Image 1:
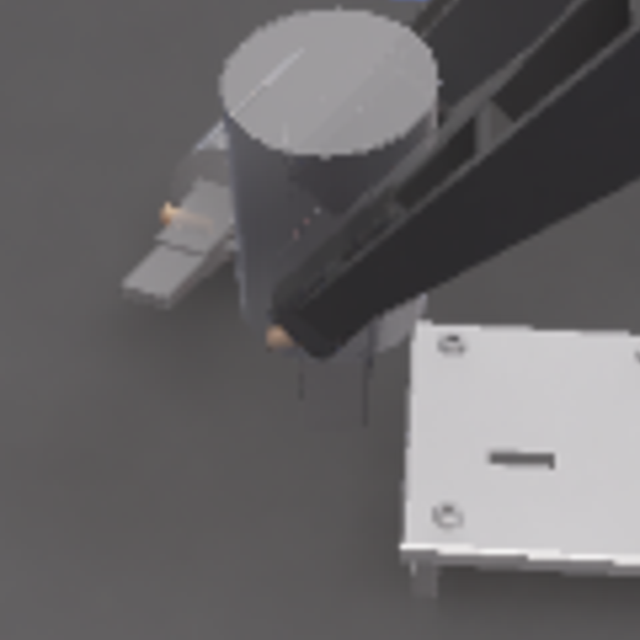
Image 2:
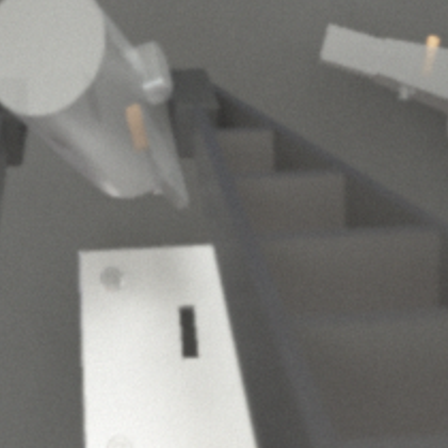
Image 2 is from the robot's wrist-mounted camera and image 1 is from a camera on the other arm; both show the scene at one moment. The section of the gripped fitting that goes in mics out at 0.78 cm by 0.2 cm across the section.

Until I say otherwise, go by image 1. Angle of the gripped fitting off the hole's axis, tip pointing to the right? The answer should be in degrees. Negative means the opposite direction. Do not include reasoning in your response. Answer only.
0
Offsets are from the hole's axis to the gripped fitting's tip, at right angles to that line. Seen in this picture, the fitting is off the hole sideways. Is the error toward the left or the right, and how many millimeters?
Toward the left, 23.8 mm
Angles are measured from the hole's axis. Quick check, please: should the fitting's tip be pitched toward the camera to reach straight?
Yes
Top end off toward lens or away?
toward
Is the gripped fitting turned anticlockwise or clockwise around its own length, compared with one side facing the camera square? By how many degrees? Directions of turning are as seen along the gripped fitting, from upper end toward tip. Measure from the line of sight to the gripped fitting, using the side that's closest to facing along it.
Hard to tell from this view: somewhere between 21° clockwise and 12° anticlockwise. I'd look again from closer, or from another side.
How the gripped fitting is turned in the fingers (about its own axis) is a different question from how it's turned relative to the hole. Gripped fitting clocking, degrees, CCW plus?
+10°
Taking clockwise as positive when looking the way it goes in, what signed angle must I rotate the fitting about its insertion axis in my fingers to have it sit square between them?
10°
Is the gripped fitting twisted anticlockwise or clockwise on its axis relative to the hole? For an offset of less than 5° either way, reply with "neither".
Anticlockwise
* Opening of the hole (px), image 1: [521, 459]
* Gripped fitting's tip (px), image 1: [335, 425]
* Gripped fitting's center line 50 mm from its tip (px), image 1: [331, 159]
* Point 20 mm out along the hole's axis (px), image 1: [538, 326]
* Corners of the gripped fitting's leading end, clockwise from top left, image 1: [303, 422], [364, 415], [366, 429], [305, 435]
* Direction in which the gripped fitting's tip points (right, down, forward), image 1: [0.04, 0.41, 0.91]
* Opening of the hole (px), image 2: [188, 331]
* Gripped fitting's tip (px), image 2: [179, 187]
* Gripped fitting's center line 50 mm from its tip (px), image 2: [73, 76]
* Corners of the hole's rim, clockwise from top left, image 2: [178, 305], [195, 304], [199, 358], [182, 359]
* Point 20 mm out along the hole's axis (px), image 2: [194, 300]
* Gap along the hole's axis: 3.5 mm
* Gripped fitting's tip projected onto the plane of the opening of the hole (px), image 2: [179, 194]
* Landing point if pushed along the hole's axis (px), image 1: [334, 447]
